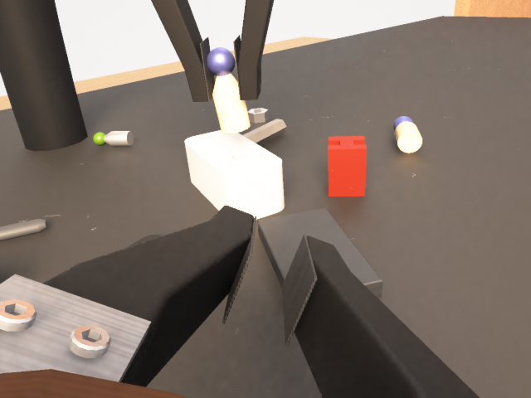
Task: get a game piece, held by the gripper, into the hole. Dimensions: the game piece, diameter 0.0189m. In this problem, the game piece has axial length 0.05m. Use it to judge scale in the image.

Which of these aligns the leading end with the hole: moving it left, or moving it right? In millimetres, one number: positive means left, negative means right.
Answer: -5.5
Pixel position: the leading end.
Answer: x=236, y=128
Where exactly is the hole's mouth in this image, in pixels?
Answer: x=247, y=156
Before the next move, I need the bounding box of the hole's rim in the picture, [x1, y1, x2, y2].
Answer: [232, 150, 262, 161]
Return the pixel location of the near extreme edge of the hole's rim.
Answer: x=247, y=161
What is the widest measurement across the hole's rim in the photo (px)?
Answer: 31 px
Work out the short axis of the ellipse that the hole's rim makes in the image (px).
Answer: 11 px
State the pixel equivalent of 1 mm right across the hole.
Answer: 1.5
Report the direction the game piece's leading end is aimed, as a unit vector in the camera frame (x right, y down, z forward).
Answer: [0.18, 0.87, 0.45]
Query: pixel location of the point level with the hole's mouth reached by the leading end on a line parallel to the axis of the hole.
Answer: x=238, y=155
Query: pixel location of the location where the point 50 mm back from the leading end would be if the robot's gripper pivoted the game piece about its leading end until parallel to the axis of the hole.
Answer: x=227, y=46
